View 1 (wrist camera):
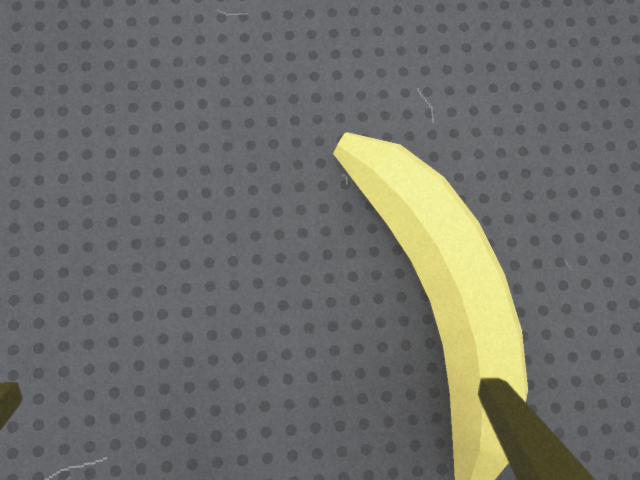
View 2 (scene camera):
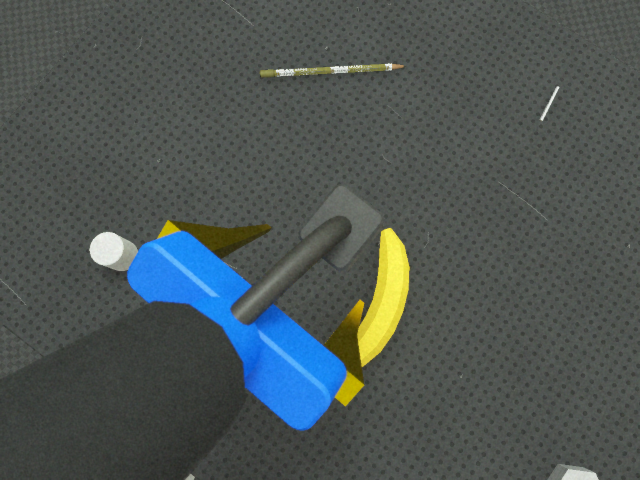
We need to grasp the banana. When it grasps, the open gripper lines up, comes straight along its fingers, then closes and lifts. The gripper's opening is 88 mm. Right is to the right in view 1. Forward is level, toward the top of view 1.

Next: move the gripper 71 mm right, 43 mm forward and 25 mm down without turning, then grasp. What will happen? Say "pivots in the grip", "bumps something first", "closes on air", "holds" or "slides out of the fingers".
closes on air

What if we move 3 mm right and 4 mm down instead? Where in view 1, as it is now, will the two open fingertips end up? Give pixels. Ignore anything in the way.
(45, 386) and (485, 382)

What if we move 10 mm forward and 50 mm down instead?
(128, 319) and (414, 318)

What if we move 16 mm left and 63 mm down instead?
(93, 348) and (358, 346)
